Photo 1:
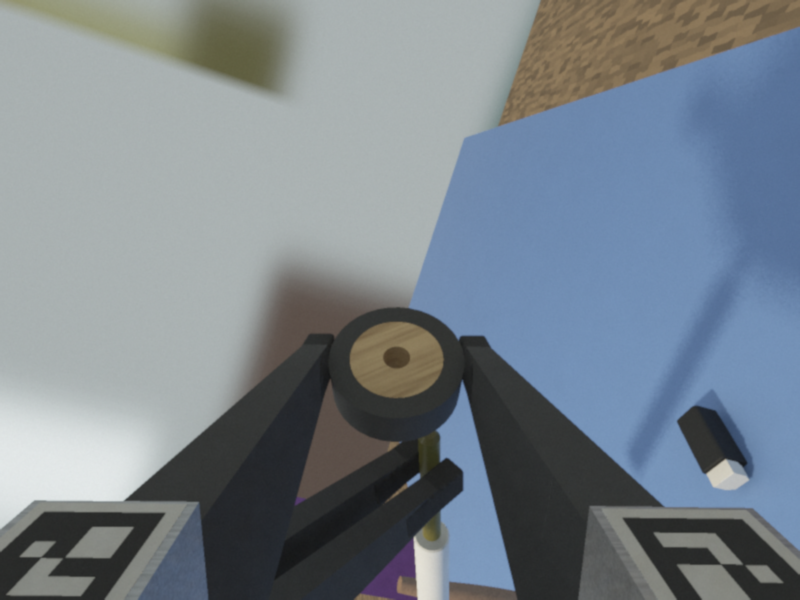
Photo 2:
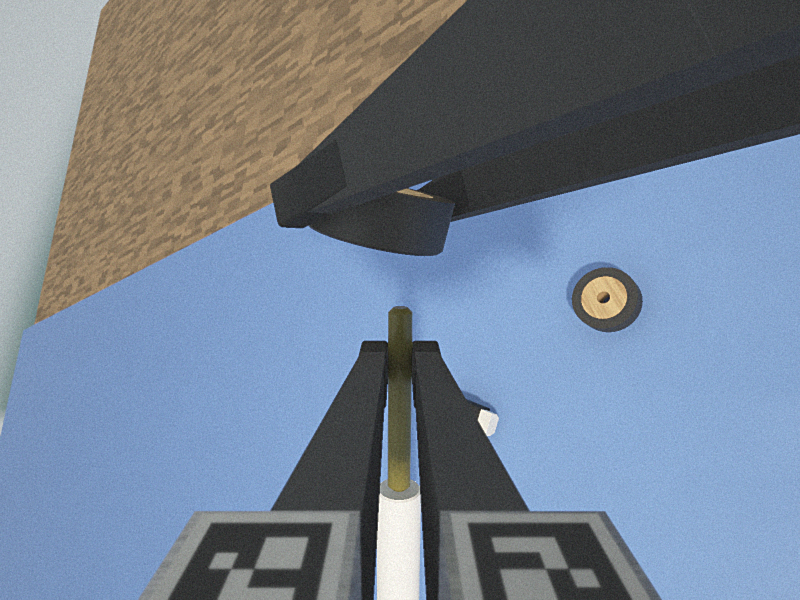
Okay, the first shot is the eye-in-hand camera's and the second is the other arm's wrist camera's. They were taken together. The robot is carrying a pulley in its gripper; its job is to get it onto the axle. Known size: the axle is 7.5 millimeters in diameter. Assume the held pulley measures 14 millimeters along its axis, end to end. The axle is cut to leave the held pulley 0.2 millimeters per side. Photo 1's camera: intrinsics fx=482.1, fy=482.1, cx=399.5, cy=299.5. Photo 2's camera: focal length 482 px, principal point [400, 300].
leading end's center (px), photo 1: [396, 384]
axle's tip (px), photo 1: [429, 434]
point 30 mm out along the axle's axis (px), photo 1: [427, 366]
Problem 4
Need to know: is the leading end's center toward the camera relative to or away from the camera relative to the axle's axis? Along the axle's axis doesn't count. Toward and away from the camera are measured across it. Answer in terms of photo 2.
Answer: toward
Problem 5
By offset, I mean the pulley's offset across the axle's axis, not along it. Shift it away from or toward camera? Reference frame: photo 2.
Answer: Away
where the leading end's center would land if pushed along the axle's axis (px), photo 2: [374, 311]
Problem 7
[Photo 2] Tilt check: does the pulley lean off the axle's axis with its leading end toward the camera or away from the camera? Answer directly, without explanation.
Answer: away
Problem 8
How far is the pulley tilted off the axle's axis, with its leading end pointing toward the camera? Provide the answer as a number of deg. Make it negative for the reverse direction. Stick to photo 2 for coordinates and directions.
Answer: -6
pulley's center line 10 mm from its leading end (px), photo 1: [396, 365]
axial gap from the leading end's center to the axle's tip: 21.6 mm
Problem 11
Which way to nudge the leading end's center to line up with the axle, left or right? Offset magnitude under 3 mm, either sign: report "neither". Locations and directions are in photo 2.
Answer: right
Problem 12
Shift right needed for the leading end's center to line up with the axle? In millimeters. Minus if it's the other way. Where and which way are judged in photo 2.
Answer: +7.7
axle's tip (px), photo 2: [400, 307]
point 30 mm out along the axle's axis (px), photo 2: [401, 206]
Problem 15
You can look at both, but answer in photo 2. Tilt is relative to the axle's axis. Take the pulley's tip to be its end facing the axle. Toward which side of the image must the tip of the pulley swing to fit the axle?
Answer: Right
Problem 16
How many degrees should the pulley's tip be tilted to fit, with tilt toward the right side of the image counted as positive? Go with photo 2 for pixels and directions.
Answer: 12°
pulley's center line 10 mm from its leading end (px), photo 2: [381, 201]
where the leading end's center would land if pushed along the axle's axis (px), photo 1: [399, 431]
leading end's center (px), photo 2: [374, 236]
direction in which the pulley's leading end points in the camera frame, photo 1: [-0.01, 0.68, 0.73]
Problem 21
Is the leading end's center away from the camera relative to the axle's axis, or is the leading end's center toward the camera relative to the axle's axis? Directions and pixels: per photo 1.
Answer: away
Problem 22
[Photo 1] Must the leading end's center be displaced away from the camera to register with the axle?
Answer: no
